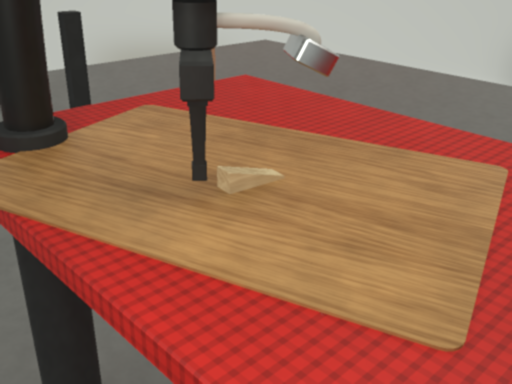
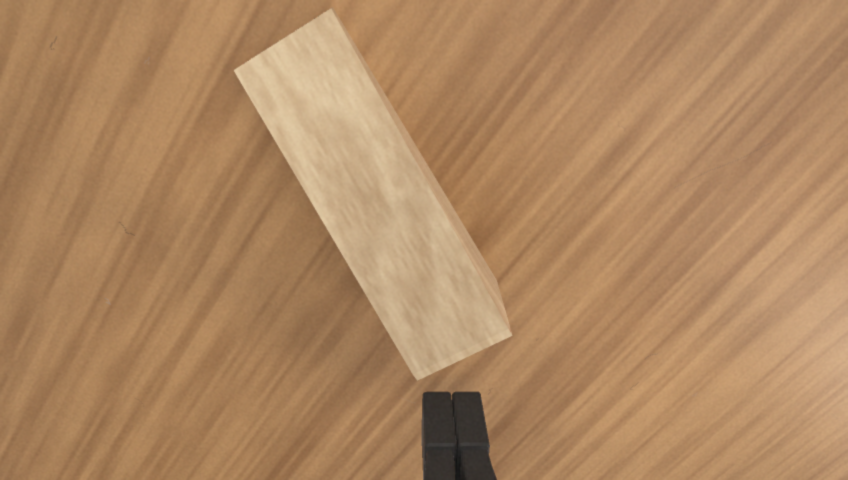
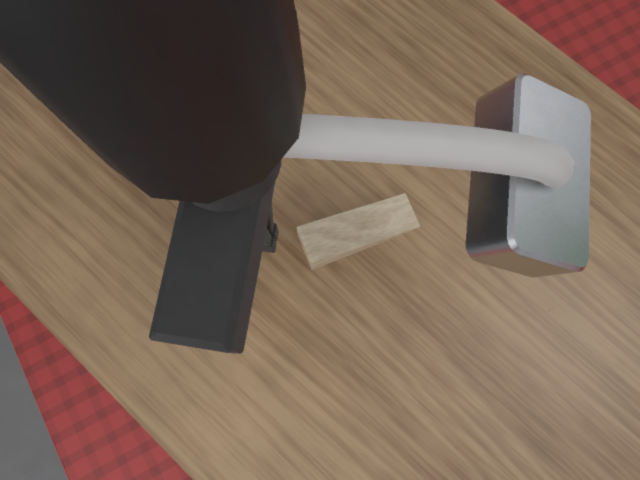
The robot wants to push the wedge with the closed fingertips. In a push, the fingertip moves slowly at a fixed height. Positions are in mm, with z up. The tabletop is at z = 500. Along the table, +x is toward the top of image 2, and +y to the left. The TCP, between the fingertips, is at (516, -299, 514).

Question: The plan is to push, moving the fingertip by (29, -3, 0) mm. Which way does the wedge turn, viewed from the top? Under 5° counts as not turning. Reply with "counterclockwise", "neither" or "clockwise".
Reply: counterclockwise

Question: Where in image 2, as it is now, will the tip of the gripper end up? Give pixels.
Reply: (463, 318)

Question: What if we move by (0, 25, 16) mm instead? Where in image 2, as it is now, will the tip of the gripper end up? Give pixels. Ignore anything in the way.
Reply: (344, 468)
